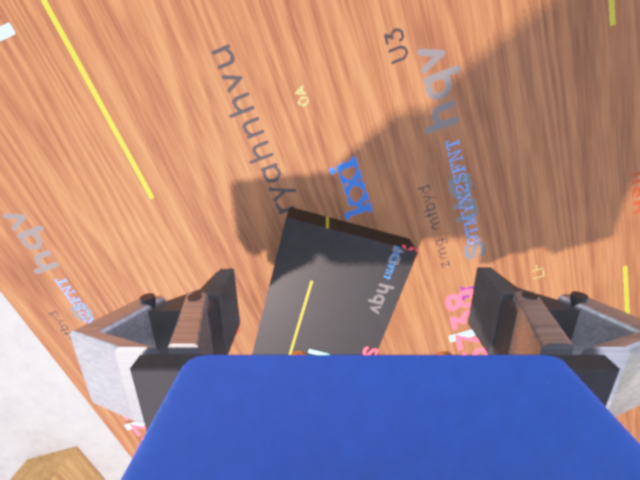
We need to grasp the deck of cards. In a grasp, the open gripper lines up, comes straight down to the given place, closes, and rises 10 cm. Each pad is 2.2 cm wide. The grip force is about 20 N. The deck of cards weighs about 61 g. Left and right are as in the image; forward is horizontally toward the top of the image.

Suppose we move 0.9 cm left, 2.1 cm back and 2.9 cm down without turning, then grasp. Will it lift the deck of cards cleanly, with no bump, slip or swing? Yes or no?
Yes
